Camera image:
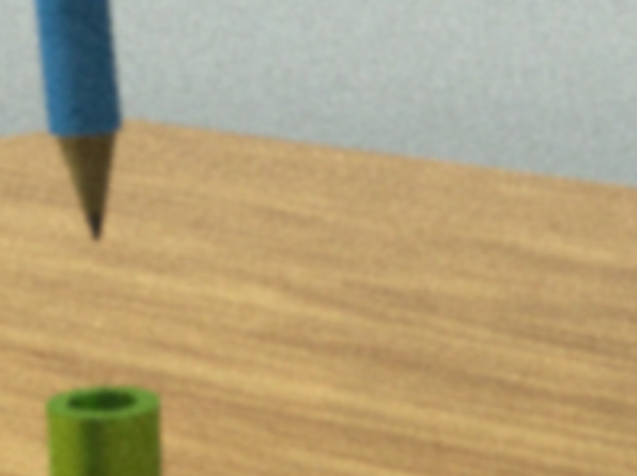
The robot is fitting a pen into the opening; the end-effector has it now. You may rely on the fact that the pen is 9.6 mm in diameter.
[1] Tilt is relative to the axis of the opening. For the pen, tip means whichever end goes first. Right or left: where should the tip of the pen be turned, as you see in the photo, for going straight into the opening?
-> left
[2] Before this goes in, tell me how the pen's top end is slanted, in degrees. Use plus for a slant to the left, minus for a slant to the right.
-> +3.6°
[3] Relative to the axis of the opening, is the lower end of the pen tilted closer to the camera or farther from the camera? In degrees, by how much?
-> closer, 2.4°
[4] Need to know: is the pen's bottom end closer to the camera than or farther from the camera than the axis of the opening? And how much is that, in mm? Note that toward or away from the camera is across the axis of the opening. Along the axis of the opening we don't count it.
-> closer, 4.8 mm
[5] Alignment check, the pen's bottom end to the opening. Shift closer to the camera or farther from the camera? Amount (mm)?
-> farther, 4.8 mm
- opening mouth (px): (103, 401)
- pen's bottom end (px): (97, 240)
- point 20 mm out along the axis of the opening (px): (98, 264)
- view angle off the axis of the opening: 72.9°
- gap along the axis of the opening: 24.4 mm
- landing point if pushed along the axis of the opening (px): (103, 411)
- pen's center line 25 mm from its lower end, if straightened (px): (90, 55)
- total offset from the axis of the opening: 4.8 mm
